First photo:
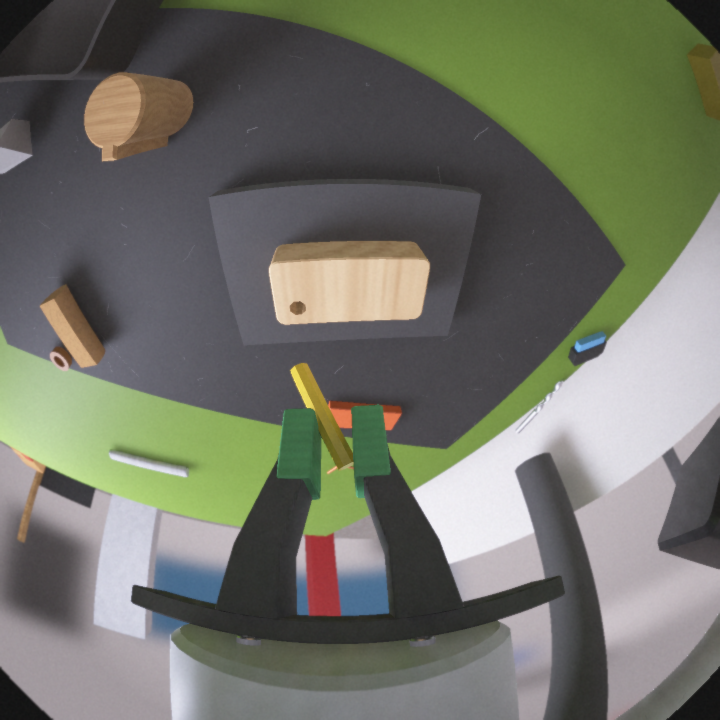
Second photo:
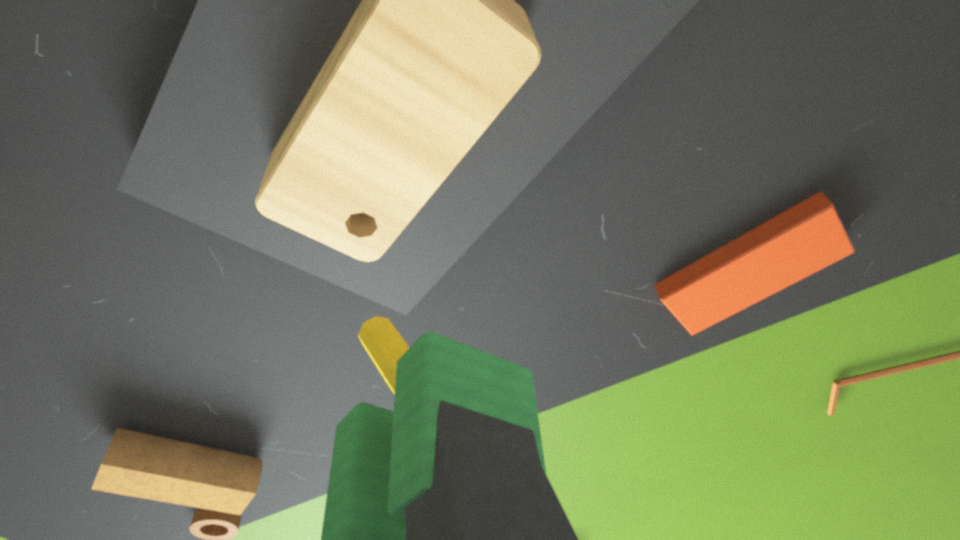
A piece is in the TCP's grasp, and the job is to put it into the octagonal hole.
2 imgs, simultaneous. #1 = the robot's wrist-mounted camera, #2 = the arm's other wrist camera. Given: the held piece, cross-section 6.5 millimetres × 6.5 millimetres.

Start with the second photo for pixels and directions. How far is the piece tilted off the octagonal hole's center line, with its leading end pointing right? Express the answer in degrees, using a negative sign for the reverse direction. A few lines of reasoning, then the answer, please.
Leading end at (375, 331)
10 mm back along its center line: (395, 360)
If it were straight, that would be at (372, 372)
The difference has a component of 21.4 px right
At about 5.55 px/mm, that's 21.4 / 5.55 = 3.9 mm
Its tail end leans asin(3.9 / 10) = 23° that way, so its leading end points left
Final answer: -23
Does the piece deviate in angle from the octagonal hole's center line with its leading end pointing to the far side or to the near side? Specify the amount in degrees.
far side, 15°
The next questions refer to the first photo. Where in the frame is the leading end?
(299, 368)
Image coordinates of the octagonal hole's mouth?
(297, 308)
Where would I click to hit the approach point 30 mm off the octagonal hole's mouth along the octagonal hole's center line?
(293, 355)
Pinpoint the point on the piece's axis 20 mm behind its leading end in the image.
(322, 415)
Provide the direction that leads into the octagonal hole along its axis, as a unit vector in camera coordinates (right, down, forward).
[-0.10, -0.70, 0.71]
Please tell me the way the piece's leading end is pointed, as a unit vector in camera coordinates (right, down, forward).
[-0.47, -0.77, 0.43]
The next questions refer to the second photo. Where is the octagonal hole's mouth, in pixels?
(361, 225)
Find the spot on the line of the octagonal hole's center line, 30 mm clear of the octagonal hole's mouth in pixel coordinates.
(351, 319)
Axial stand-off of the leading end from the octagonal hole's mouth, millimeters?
32.5 mm
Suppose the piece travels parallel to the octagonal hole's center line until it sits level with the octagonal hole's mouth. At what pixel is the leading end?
(381, 228)
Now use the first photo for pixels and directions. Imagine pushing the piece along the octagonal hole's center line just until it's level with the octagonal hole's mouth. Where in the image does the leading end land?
(302, 316)
